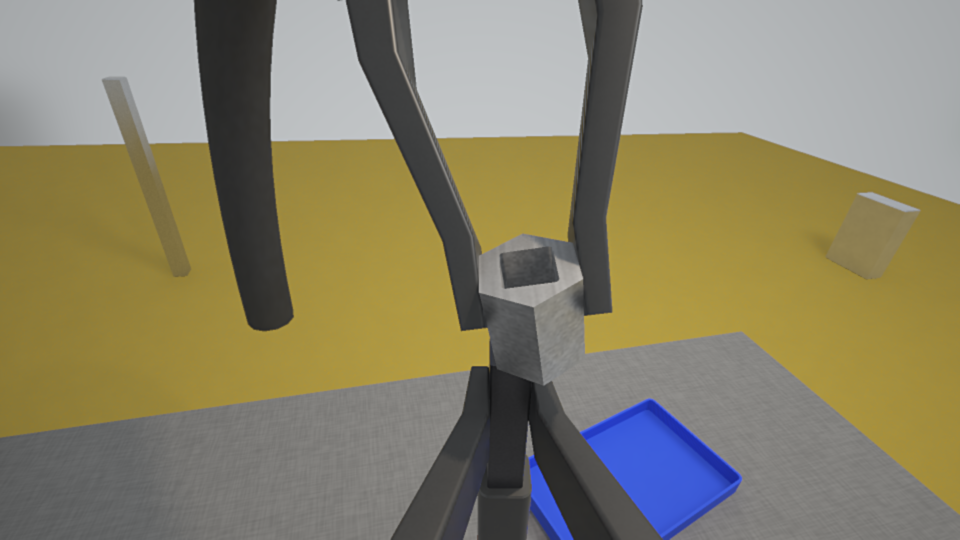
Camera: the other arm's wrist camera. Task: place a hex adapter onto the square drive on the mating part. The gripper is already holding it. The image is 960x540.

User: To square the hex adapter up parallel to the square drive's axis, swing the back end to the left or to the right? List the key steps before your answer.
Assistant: Leading end at [537, 345]
20 mm back along its center line: [531, 292]
If it were straight, that would be at [543, 283]
The difference has a component of 12.2 px to the left
At about 4.07 px/mm, that's 12.2 / 4.07 = 3.0 mm
Its back end leans asin(3.0 / 20) = 9° that way, so its leading end points to the right
Final answer: Right

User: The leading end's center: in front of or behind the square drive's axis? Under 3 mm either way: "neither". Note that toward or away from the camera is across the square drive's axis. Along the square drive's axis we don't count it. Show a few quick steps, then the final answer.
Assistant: Leading end at [537, 345], square drive at [510, 351]
Gap along the axis ≈ 8.8 mm
Pushed straight on, it lands at [535, 369]
Its miss has a component of 15.6 px toward the viewer
Scale that way ≈ 2.32 px/mm
Offset = 15.6 / 2.32 = 6.7 mm
Final answer: In front

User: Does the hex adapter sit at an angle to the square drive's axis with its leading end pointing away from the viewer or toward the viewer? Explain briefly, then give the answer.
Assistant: Leading end at [537, 345]
20 mm back along its center line: [531, 292]
If it were straight, that would be at [543, 283]
The difference has a component of 8.2 px toward the viewer
At about 2.16 px/mm, that's 8.2 / 2.16 = 3.8 mm
Its back end leans asin(3.8 / 20) = 11° that way, so its leading end points away from the viewer
Final answer: Away

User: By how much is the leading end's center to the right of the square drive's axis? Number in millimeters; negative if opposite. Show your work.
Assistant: Leading end at [537, 345], square drive at [510, 351]
Gap along the axis ≈ 8.8 mm
Pushed straight on, it lands at [535, 369]
Its miss has a component of 26.2 px to the right
Scale that way ≈ 3.45 px/mm
Offset = 26.2 / 3.45 = 7.6 mm
Final answer: 7.6

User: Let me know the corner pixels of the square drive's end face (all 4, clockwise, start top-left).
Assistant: [489, 337], [530, 337], [534, 366], [489, 365]

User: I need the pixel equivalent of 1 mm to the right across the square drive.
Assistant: 3.4

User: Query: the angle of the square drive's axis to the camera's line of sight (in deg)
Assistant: 49°

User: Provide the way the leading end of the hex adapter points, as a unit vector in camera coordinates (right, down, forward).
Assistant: [0.17, 0.75, 0.64]

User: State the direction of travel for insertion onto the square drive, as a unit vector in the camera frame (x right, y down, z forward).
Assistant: [-0.01, 0.86, 0.51]
